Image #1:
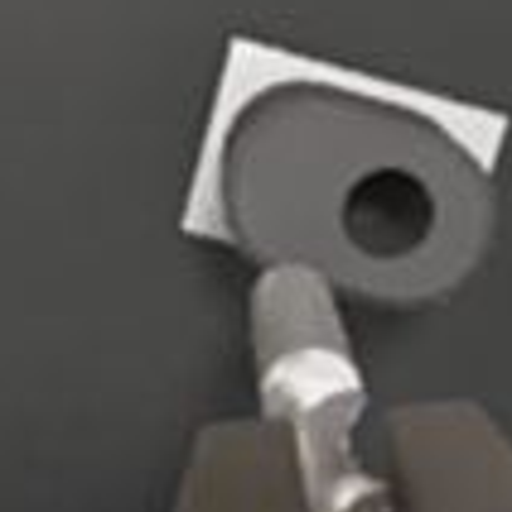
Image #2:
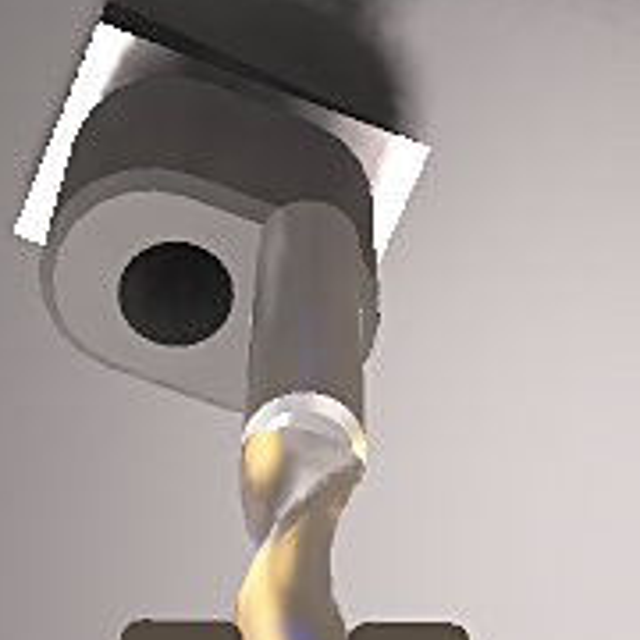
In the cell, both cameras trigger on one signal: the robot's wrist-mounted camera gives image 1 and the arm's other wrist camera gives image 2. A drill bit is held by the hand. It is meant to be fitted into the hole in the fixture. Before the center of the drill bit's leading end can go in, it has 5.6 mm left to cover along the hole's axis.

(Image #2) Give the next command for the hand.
Shift the drill bit 12.5 mm left and 9.3 mm to the far side. Then guide it straight in.
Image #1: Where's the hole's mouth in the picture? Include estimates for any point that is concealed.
[388, 214]
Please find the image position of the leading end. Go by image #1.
[290, 301]
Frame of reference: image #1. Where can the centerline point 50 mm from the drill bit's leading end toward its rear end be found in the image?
[322, 443]
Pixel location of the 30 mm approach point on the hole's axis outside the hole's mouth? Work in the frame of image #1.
[420, 269]
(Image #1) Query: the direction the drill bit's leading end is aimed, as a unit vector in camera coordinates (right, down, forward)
[-0.04, -0.37, 0.93]
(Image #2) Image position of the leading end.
[308, 243]
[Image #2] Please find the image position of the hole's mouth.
[175, 294]
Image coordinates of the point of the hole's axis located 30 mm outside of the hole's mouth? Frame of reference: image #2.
[152, 461]
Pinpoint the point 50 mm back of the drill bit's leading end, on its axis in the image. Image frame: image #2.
[301, 547]
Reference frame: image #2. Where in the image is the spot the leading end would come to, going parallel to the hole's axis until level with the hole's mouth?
[309, 217]
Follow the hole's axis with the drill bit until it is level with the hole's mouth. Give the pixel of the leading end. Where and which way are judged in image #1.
[288, 290]
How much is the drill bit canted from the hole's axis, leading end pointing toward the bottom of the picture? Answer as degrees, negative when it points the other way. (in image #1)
-1
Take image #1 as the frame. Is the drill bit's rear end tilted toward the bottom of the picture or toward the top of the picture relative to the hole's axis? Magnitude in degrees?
down, 1°
